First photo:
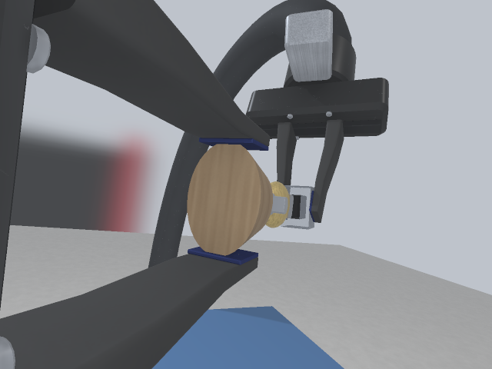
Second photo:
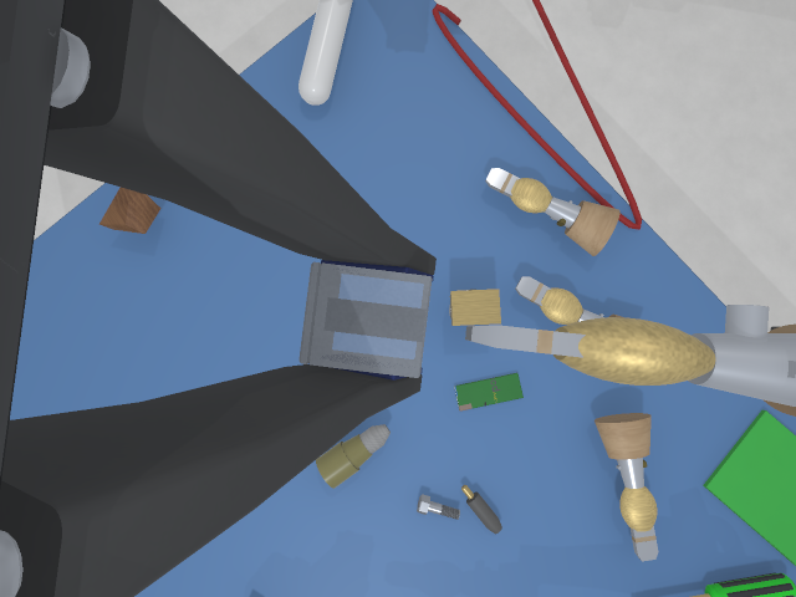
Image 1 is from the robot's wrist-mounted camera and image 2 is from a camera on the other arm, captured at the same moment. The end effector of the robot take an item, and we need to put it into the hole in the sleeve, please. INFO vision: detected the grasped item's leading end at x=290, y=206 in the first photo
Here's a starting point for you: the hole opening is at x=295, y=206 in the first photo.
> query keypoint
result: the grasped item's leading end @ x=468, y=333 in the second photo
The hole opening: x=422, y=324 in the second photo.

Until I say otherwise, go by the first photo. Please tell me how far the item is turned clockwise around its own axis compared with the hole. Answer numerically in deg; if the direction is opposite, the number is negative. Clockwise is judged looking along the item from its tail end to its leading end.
2

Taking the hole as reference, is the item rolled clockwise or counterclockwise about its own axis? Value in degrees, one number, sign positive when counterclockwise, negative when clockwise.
-2

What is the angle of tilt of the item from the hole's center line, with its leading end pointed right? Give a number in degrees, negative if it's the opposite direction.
-1

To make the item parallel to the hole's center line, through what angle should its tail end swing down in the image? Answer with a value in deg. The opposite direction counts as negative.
1

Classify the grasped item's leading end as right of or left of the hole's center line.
Left

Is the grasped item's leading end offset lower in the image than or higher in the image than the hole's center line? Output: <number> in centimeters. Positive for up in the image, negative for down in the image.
0.00

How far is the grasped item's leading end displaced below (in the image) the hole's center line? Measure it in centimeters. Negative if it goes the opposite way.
0.00
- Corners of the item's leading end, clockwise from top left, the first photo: x=288, y=199, x=293, y=199, x=291, y=214, x=287, y=213
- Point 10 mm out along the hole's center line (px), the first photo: x=292, y=206
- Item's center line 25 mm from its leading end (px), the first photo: x=281, y=205
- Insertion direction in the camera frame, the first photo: [0.40, 0.08, 0.91]
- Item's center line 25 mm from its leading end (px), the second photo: x=571, y=344
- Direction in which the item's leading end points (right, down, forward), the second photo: [-0.99, -0.11, 0.03]
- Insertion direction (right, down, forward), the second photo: [-0.99, -0.12, 0.00]
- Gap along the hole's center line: 1.15 cm
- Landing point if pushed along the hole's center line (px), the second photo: x=421, y=327
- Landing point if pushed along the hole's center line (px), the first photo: x=294, y=206
